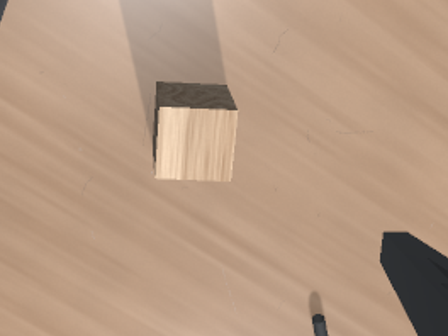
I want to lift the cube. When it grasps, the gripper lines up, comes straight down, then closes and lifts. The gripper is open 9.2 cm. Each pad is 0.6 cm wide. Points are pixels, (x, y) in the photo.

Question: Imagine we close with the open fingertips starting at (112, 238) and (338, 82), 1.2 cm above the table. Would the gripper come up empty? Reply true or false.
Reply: true
